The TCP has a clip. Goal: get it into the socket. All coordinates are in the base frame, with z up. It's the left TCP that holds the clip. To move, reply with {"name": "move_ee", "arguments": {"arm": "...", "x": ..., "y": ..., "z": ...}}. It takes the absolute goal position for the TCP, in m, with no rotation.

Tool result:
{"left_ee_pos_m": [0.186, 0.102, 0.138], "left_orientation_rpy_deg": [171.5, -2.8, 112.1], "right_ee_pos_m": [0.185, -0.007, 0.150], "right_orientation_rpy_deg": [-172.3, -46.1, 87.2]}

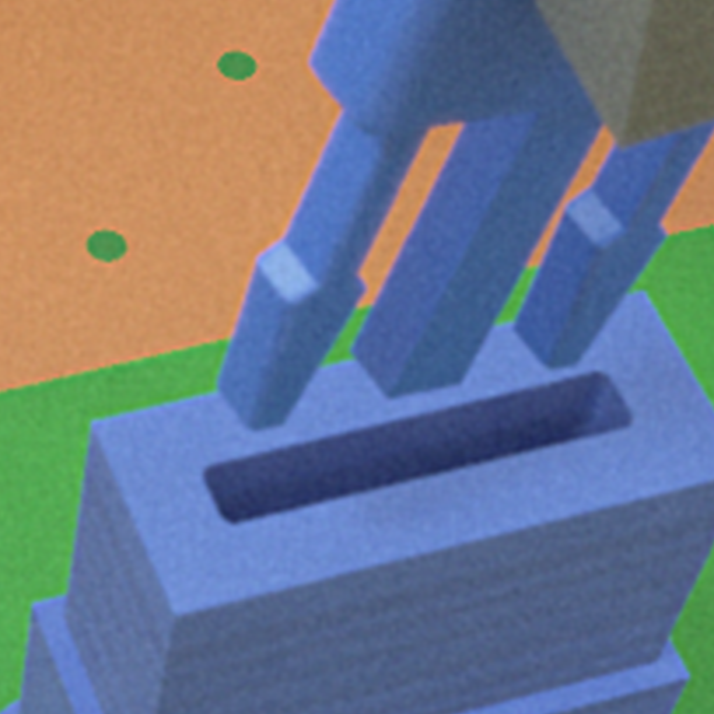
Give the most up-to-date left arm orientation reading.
[171.5, -2.8, 112.1]

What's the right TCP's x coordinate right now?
0.185 m
